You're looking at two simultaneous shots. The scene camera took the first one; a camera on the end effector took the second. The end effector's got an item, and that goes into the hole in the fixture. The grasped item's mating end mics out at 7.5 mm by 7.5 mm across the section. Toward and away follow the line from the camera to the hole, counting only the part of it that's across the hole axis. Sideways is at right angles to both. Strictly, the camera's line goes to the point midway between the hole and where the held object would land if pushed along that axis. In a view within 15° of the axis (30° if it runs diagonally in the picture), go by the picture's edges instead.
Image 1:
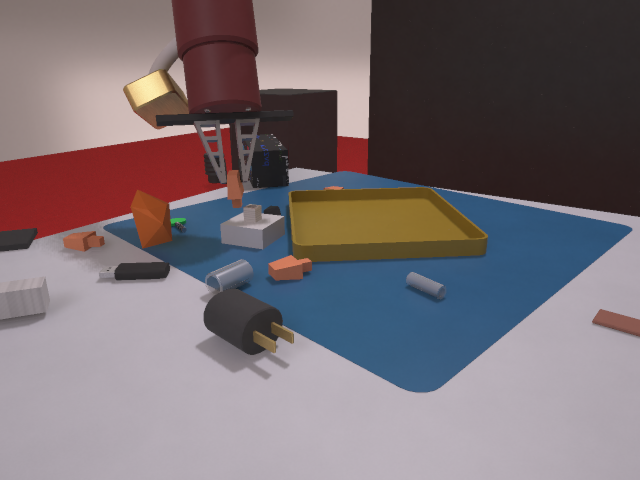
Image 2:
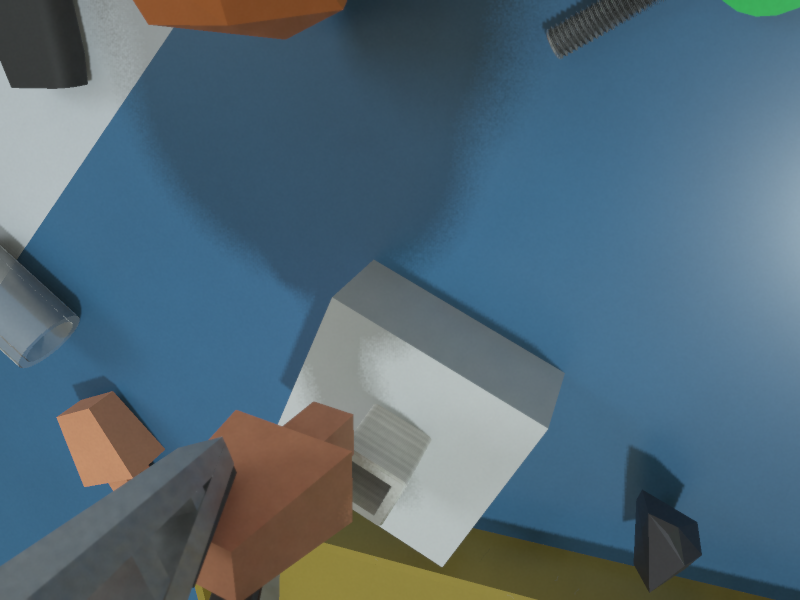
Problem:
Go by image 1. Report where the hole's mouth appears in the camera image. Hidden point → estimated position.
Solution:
(252, 206)

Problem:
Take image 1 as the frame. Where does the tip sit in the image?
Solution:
(237, 206)

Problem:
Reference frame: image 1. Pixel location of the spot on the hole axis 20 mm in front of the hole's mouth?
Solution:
(251, 184)

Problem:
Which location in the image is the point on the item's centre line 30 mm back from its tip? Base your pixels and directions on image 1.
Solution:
(233, 174)

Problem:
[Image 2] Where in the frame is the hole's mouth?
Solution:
(362, 488)

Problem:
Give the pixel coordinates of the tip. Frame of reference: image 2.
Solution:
(334, 427)

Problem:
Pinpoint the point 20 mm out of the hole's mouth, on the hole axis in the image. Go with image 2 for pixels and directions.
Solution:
(303, 580)

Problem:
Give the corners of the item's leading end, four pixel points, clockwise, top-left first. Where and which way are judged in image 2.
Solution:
(314, 400), (354, 413), (354, 453), (315, 439)

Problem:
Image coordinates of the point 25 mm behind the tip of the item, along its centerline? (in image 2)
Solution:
(226, 524)

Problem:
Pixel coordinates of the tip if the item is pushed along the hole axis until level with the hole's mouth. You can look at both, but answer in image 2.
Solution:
(338, 422)

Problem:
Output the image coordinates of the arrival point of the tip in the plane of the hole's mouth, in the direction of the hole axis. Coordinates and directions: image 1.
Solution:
(237, 207)

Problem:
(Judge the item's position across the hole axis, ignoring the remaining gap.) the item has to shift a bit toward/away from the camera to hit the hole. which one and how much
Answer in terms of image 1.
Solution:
away, 2.2 mm

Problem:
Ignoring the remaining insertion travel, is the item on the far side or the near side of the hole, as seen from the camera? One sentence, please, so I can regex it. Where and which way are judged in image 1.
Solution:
It is on the near side.

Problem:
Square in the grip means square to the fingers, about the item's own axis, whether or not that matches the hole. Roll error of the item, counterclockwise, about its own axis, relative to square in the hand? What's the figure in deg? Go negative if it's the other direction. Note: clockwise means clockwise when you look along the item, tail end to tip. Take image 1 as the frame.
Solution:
-16

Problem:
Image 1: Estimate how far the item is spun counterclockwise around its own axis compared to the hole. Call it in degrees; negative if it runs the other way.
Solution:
24

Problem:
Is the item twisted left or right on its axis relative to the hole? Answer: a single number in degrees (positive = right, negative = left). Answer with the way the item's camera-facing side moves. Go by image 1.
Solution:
24

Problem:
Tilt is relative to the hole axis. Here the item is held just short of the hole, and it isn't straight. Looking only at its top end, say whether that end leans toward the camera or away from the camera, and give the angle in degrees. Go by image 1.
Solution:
Toward the camera, 7°

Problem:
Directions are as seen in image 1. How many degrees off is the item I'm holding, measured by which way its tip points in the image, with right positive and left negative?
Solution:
4°

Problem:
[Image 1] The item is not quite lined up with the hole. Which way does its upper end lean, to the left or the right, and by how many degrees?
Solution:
To the left, 4°
